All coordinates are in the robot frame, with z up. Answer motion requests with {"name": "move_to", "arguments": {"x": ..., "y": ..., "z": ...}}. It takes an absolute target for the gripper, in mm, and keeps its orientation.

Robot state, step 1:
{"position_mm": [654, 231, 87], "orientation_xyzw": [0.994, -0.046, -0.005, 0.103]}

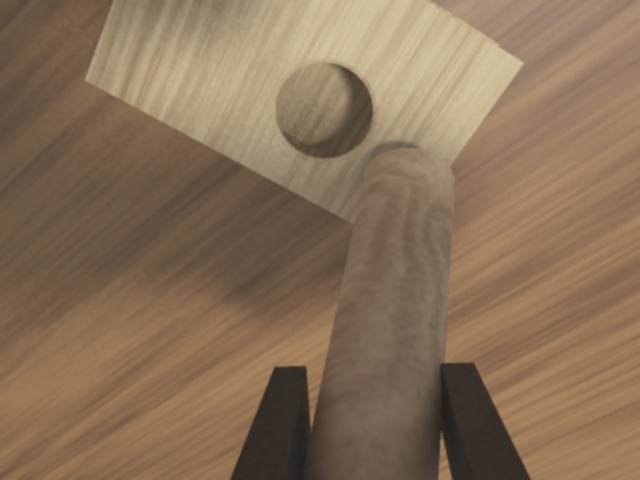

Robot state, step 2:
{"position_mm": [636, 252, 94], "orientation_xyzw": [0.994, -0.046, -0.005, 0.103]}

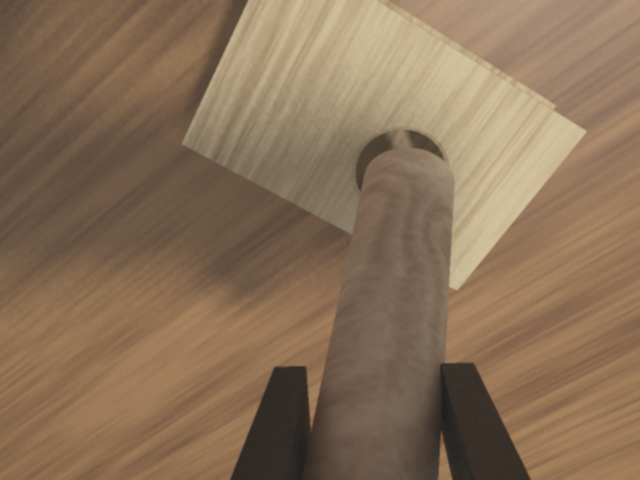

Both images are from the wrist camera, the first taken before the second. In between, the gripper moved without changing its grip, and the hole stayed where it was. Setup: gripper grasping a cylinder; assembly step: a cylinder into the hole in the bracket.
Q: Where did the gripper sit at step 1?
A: [654, 231, 87]
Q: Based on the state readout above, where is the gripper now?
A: [636, 252, 94]
